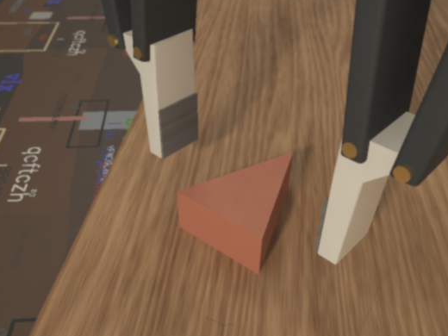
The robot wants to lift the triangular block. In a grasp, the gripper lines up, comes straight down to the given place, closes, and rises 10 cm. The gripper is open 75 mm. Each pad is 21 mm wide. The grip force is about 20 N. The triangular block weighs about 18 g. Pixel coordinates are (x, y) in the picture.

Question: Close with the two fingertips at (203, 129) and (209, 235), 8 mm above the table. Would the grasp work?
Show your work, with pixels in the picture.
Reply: Way in: a finger hits the triangular block at (236, 216).
Answer: No.
